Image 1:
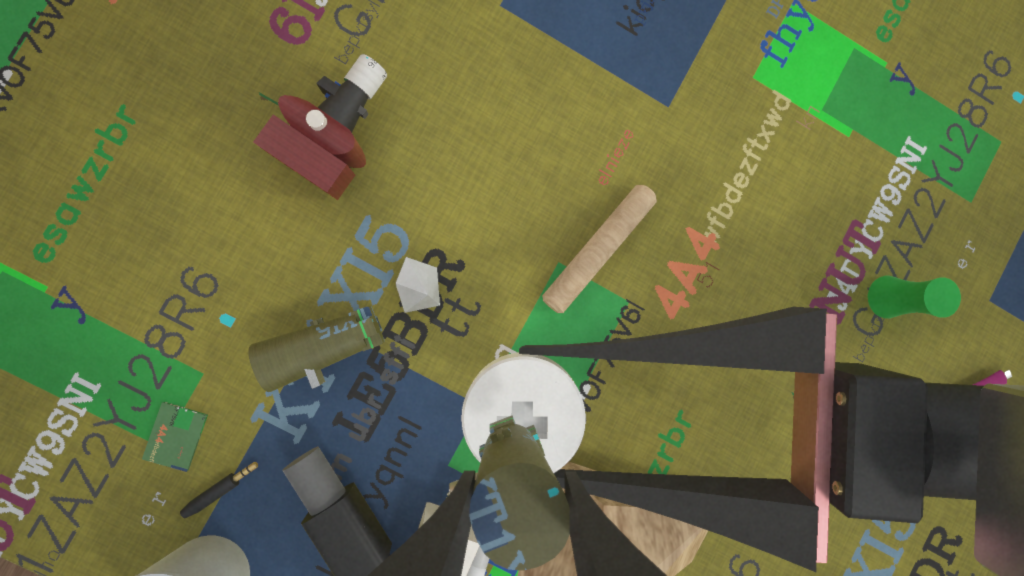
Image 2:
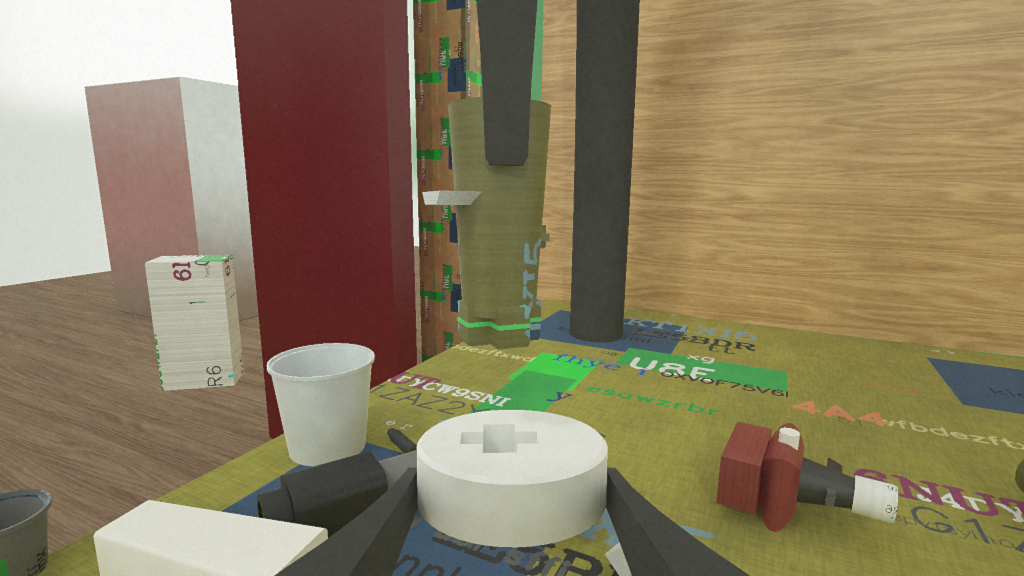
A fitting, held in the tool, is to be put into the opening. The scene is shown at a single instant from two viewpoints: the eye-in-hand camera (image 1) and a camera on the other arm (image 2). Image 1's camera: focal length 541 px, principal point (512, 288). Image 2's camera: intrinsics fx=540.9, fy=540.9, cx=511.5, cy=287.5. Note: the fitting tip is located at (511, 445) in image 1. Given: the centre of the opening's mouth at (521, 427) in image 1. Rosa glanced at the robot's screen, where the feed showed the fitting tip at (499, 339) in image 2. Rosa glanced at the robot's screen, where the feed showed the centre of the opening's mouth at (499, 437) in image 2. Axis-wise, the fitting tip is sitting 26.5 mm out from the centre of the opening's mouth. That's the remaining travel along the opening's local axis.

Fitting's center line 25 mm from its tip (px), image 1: (514, 468)
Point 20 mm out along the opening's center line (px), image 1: (522, 440)
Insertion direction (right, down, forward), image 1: [0.02, 0.01, 1.00]
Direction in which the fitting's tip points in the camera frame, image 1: [-0.04, 0.01, 1.00]
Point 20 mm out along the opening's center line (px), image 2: (499, 365)
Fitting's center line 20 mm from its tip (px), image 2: (499, 267)
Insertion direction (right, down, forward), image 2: [0.00, 1.00, 0.09]
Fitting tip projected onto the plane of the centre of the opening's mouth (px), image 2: (499, 432)
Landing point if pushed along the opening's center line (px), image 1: (512, 427)
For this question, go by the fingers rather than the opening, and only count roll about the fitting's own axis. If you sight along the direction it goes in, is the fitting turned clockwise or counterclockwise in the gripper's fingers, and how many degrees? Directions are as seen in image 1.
Counterclockwise, 21 degrees
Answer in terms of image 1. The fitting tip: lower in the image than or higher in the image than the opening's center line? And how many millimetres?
0.0 mm
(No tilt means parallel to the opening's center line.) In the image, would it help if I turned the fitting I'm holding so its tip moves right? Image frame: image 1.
Yes
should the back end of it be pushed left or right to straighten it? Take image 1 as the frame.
left
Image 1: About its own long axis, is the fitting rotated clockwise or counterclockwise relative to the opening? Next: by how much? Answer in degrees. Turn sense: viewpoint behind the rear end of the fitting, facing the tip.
21° counterclockwise
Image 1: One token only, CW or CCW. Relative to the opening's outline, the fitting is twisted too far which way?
CCW
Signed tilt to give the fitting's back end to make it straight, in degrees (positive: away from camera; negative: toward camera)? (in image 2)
+3°
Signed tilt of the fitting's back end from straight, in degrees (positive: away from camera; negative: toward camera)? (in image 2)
-3°
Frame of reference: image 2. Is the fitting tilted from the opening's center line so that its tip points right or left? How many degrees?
0°
